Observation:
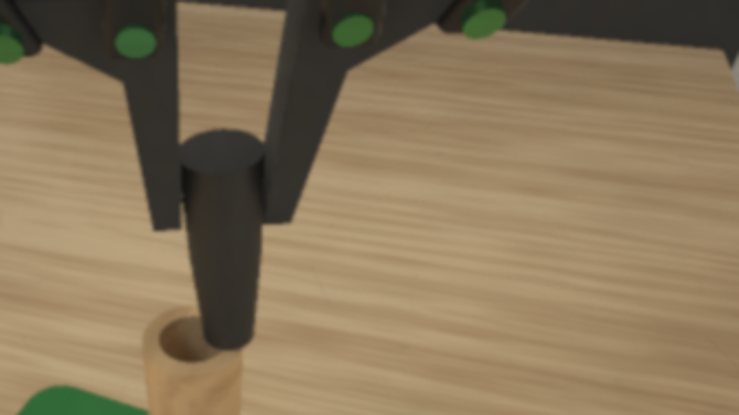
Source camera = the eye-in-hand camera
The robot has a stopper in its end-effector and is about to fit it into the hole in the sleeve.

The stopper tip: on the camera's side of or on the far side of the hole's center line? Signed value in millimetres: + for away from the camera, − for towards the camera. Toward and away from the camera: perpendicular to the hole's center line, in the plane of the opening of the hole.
0.4
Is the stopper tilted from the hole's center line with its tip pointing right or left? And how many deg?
right, 3 degrees
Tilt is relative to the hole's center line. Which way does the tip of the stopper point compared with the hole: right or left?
Right
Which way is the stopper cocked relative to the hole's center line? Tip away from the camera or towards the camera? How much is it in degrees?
0 degrees
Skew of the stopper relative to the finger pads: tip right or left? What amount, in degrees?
right, 3 degrees
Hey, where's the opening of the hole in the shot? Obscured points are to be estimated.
(192, 338)
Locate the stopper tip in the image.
(228, 333)
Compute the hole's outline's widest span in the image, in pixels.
68 px
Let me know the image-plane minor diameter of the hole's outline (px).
46 px
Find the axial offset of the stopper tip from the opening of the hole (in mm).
1.1 mm
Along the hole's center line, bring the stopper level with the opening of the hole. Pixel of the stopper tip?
(228, 337)
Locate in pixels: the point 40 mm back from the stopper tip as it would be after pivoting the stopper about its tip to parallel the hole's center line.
(231, 160)
